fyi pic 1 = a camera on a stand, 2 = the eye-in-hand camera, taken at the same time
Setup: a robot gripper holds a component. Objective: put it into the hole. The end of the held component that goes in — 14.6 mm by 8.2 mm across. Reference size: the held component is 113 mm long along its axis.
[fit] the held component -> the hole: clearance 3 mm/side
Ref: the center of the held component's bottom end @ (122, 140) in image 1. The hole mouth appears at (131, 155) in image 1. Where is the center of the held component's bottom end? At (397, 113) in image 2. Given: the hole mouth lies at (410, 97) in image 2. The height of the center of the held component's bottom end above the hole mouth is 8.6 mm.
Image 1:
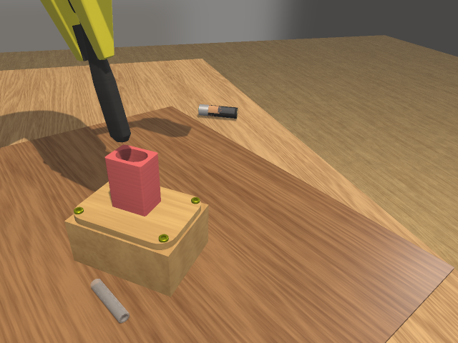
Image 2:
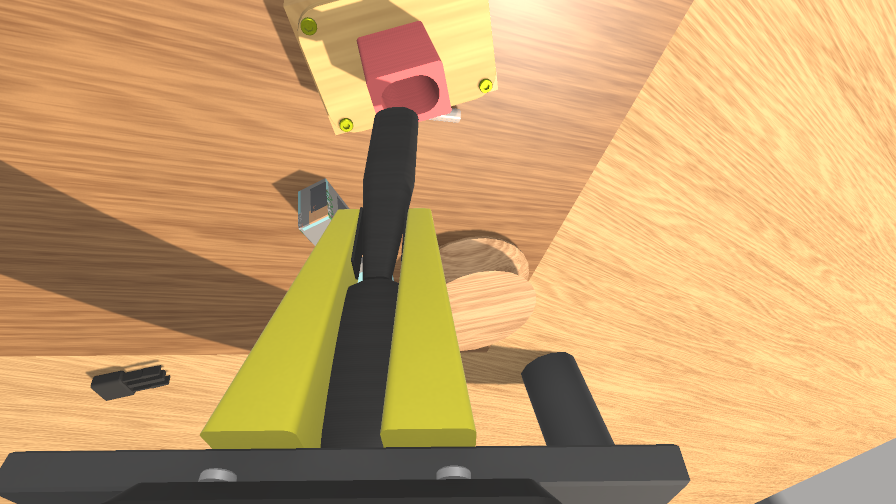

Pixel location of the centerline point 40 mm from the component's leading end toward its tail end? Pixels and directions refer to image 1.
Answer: (102, 75)

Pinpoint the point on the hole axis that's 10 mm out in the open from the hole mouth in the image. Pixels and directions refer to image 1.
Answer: (130, 140)

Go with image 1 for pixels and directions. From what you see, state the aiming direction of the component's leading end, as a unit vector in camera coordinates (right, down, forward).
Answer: [0.16, 0.88, 0.44]

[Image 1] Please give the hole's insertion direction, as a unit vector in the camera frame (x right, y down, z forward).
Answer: [-0.04, 0.85, 0.52]

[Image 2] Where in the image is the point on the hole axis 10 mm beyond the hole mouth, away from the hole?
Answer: (415, 111)

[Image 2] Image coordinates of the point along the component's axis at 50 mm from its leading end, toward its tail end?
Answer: (384, 215)

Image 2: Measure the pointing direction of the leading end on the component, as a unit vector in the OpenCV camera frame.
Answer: [-0.01, -0.73, 0.68]

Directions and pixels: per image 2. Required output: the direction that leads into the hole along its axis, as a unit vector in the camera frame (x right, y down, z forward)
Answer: [-0.22, -0.69, 0.69]

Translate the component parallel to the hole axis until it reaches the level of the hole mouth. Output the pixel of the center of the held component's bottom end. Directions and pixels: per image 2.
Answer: (393, 101)

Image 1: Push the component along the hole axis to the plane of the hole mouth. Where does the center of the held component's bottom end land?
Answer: (123, 152)

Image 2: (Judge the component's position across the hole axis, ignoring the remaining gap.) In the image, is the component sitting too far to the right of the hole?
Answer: No

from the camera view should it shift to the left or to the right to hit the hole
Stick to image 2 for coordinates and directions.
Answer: to the right

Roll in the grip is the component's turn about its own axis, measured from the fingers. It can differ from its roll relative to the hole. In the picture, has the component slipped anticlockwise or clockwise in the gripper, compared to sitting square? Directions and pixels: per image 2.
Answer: anticlockwise

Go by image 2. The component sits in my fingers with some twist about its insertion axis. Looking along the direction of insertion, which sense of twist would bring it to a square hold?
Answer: Clockwise

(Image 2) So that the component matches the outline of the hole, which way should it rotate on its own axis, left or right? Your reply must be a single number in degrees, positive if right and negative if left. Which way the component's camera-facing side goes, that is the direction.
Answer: -7

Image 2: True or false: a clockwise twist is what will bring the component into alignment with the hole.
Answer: False
